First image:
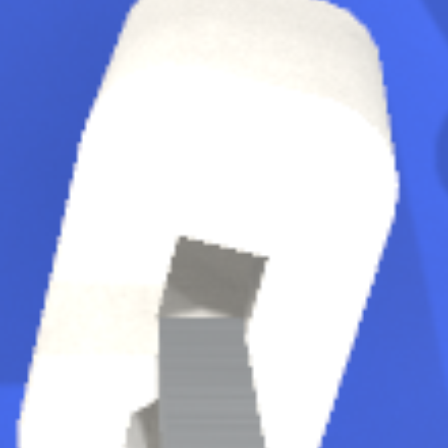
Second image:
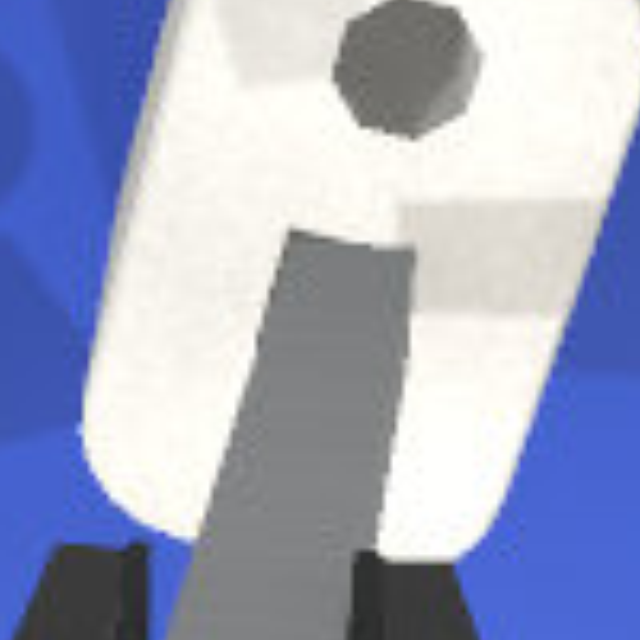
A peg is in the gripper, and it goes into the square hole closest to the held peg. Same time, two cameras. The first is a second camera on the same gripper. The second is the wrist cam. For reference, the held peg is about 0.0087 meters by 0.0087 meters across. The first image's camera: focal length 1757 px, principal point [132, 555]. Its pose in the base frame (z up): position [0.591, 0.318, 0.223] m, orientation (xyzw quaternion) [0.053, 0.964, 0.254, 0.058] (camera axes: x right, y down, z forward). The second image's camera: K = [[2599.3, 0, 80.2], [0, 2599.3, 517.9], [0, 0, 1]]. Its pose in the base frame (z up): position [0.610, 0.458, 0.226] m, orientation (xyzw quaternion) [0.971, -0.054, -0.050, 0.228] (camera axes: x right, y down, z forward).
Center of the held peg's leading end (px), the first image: [199, 356]
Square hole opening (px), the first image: [211, 288]
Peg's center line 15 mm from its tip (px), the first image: [207, 422]
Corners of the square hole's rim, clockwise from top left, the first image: [177, 234], [268, 257], [244, 341], [156, 319]
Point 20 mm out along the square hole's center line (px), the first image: [202, 364]
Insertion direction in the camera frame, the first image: [0.09, -0.50, 0.86]
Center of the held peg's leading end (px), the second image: [350, 301]
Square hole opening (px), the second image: [335, 303]
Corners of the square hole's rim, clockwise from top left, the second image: [288, 226], [418, 259], [380, 378], [253, 346]
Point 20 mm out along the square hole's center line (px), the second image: [339, 414]
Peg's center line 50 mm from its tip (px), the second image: [273, 622]
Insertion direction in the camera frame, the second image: [0.07, -0.45, 0.89]
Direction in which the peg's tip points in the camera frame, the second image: [0.17, -0.42, 0.89]
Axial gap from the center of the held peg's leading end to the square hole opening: 9.2 mm
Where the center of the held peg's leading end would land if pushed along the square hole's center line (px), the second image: [347, 254]
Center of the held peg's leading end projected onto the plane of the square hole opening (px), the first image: [204, 322]

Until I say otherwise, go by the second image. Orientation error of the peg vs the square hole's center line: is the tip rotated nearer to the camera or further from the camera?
Further

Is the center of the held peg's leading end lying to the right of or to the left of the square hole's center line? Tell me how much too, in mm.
Right, 1.1 mm

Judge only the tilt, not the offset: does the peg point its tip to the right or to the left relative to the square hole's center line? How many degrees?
Right, 6°

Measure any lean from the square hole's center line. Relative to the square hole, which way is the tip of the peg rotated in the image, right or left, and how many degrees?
Right, 6 degrees

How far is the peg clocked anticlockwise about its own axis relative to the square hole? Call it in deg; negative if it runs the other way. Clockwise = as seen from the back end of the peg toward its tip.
13

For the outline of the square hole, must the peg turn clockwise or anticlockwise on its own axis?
Clockwise

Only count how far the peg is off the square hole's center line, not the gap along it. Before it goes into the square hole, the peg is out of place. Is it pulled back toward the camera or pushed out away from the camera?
Pulled back

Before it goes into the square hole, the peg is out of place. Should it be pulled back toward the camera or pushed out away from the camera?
Pushed out
